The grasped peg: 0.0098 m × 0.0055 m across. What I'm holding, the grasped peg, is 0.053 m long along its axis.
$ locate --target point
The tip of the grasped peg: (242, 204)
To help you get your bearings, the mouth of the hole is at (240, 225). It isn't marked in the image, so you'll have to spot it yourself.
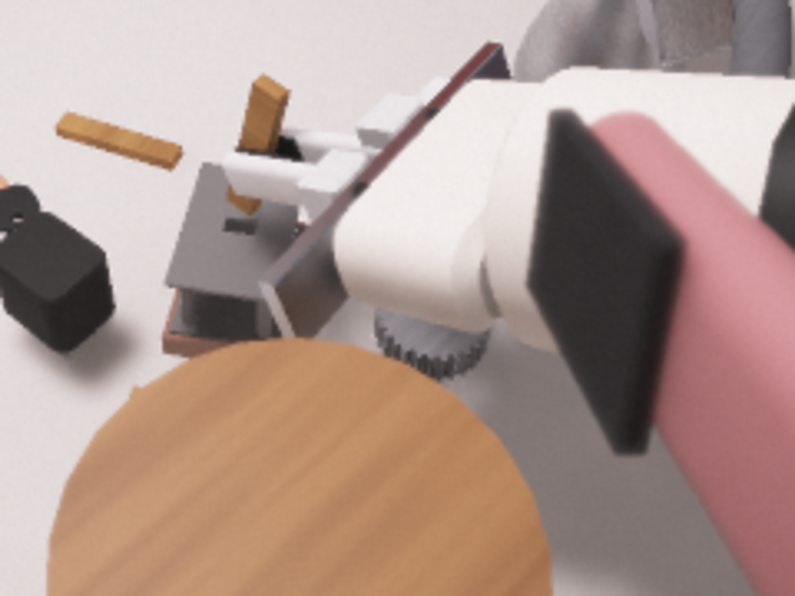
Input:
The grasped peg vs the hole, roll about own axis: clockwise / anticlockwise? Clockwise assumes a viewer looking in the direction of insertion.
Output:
Clockwise
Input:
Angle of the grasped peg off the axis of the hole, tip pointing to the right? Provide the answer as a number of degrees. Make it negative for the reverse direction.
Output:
-10
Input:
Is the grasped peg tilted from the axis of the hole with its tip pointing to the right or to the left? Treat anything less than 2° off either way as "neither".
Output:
Left
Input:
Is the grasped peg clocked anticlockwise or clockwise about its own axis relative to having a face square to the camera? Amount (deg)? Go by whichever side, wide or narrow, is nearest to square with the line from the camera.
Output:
Hard to tell from this view: probably between 36° clockwise and 3° clockwise. A closer look or another angle would help.
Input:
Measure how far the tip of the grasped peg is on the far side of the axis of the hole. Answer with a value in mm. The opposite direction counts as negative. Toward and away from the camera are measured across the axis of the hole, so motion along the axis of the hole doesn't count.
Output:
0
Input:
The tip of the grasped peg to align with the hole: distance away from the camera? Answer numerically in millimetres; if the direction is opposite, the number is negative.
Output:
0
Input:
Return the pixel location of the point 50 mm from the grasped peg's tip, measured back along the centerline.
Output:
(270, 92)
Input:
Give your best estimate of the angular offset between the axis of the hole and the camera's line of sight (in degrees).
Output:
40°
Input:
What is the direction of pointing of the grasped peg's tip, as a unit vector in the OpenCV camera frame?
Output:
[-0.15, 0.65, 0.75]
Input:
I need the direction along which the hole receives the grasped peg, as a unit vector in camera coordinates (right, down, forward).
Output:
[0.03, 0.67, 0.74]
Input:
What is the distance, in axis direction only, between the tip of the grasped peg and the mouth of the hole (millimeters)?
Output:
11 mm
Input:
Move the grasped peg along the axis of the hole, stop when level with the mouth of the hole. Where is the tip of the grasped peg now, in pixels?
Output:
(243, 226)
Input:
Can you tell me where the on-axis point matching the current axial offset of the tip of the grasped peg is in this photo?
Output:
(239, 203)
